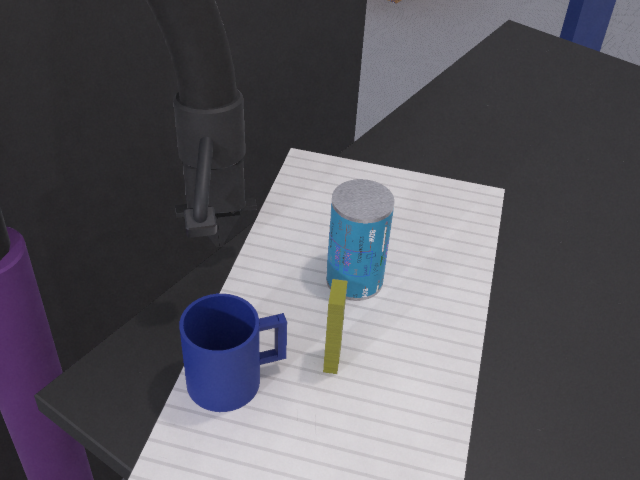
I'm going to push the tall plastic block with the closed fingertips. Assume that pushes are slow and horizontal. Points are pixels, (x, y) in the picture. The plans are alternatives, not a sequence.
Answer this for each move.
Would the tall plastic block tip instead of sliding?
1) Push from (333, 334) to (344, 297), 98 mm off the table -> Yes
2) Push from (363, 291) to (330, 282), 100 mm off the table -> Yes
